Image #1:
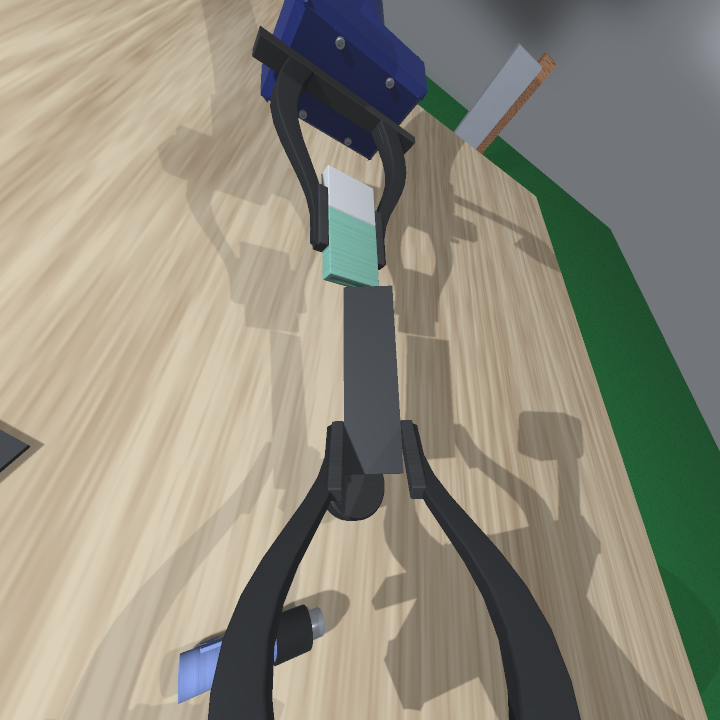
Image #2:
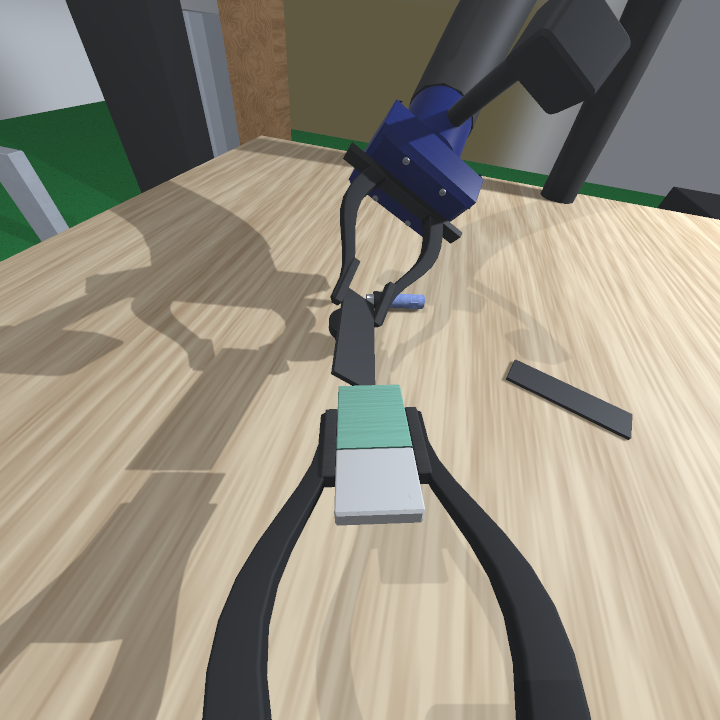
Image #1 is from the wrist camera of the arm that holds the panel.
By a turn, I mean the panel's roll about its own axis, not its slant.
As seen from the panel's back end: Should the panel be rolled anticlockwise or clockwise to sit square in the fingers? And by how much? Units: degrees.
2° clockwise
